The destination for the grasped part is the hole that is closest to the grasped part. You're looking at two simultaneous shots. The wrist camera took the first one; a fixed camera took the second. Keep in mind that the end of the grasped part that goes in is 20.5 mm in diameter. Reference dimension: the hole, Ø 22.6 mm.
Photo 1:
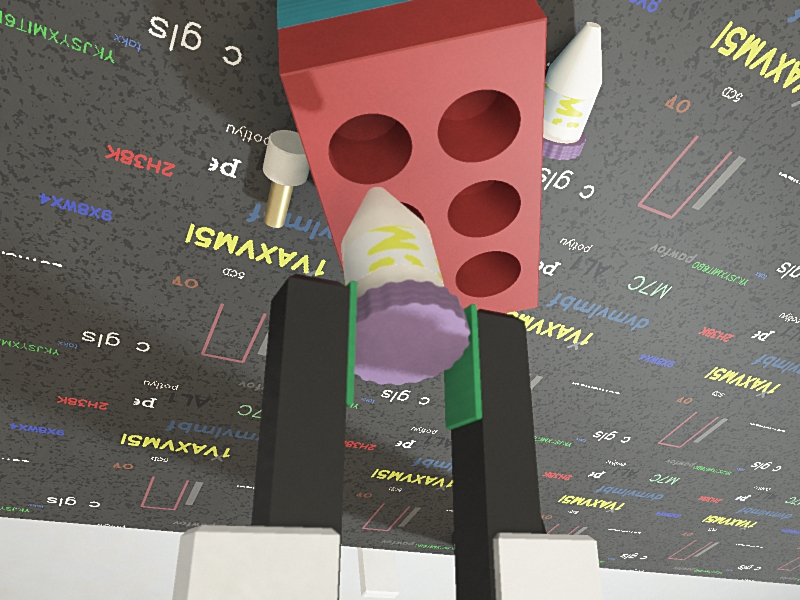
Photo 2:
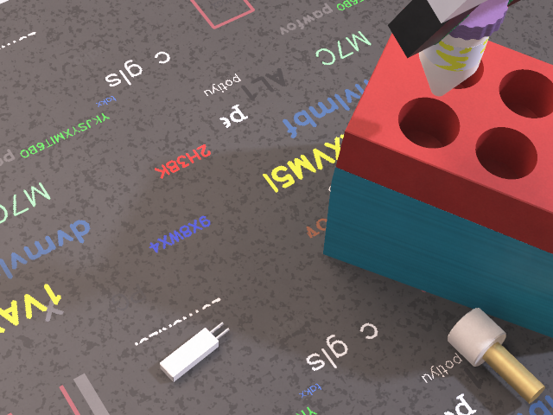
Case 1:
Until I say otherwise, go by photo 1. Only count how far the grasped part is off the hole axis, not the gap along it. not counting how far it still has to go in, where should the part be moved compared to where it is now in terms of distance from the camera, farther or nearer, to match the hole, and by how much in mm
farther, 0.7 mm

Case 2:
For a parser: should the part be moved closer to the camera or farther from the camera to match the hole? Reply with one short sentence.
It should be moved farther from the camera.
